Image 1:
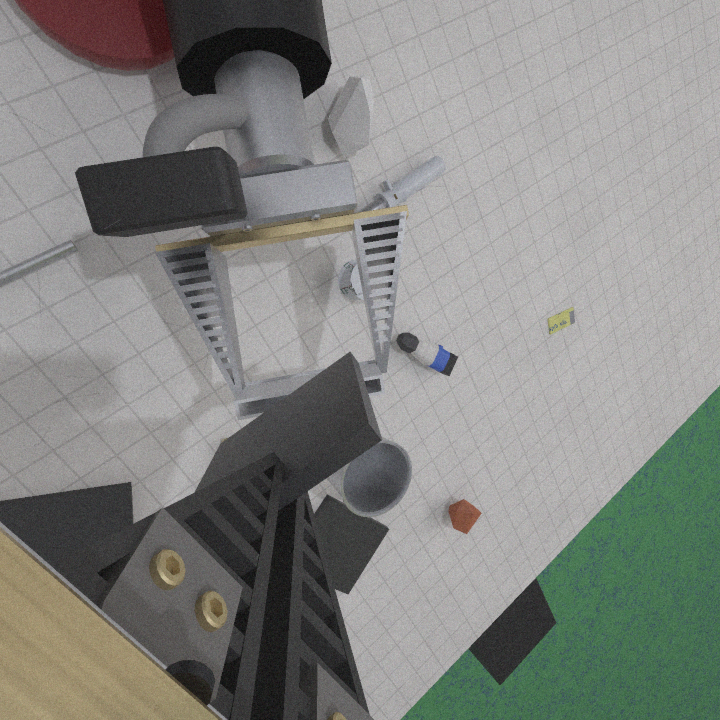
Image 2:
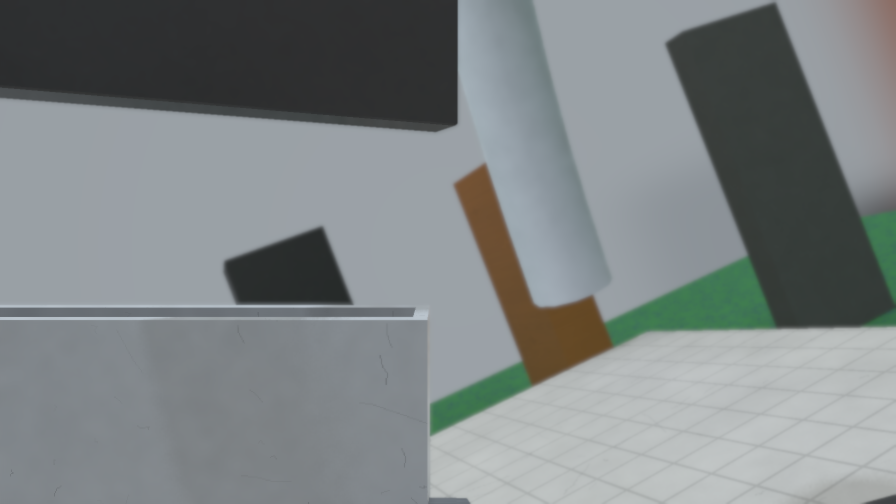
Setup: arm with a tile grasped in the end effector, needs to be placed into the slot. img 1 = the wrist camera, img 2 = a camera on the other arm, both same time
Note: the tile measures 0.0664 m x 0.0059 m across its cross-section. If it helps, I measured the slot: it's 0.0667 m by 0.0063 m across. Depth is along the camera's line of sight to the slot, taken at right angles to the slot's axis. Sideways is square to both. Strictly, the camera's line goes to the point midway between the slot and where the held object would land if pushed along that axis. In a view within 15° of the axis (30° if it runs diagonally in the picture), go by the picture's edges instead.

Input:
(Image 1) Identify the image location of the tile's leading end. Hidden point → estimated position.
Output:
(288, 403)
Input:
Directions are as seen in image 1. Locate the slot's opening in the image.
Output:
(310, 397)
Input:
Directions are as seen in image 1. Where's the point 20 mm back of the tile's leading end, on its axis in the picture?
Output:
(284, 422)
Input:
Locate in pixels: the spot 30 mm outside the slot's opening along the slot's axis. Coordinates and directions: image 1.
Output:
(307, 417)
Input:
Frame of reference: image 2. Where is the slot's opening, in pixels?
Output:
(112, 312)
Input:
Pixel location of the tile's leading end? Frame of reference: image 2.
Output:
(152, 105)
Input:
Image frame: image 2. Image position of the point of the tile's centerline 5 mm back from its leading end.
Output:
(152, 56)
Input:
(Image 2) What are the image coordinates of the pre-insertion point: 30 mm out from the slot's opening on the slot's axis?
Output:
(102, 35)
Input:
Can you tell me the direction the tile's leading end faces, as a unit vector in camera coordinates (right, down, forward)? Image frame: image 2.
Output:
[0.00, 1.00, 0.00]
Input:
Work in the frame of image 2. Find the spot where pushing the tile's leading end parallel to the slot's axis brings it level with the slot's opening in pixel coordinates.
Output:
(159, 319)
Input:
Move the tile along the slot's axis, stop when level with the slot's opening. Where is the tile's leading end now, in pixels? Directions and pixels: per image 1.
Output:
(293, 390)
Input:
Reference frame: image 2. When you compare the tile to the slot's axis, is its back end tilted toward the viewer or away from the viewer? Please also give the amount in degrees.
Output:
Away, 4°
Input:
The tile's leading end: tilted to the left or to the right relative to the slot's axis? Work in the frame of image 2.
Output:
Left
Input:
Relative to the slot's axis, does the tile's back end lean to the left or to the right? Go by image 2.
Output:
Right
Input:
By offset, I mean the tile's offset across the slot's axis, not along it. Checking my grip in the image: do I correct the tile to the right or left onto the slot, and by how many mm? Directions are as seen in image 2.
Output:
Left, 5 mm
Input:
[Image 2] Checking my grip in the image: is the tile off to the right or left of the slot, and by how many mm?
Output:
Right, 5 mm
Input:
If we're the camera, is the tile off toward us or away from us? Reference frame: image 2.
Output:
toward us
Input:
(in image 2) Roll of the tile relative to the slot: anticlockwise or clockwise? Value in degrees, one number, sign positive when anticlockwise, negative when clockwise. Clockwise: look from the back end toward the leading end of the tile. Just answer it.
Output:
26
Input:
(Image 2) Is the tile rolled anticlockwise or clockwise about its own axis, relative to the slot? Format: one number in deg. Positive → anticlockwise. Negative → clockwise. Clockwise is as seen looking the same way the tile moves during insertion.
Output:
26
